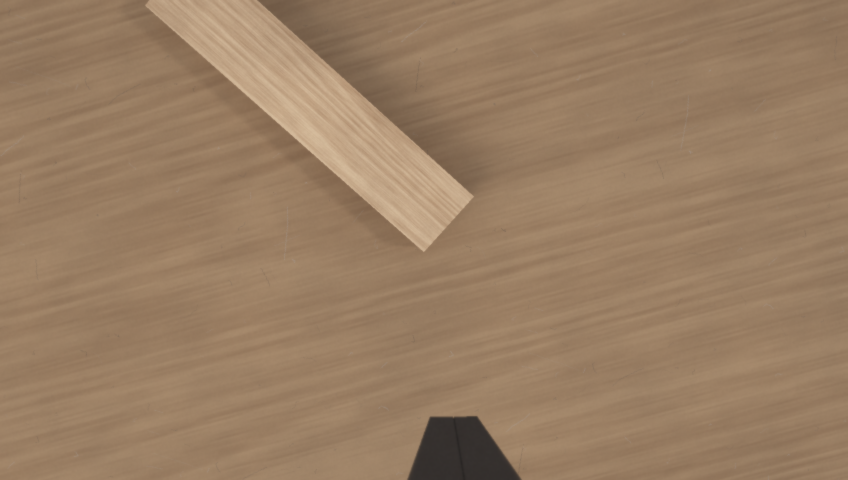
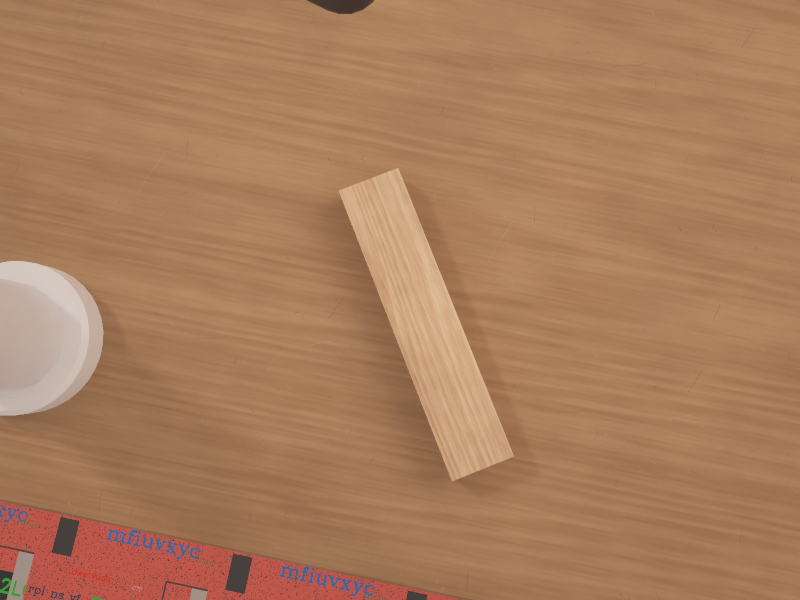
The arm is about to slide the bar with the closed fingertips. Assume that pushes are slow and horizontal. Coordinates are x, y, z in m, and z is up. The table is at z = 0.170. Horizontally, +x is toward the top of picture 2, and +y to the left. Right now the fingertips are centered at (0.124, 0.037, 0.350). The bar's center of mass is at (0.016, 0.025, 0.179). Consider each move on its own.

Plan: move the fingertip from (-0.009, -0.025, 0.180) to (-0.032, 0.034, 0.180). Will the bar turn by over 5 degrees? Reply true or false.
true

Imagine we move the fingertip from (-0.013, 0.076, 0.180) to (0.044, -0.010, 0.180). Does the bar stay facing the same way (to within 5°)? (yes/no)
no

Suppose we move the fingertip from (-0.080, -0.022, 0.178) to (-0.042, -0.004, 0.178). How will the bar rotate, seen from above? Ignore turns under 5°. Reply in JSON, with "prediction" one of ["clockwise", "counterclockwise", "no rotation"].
{"prediction": "no rotation"}
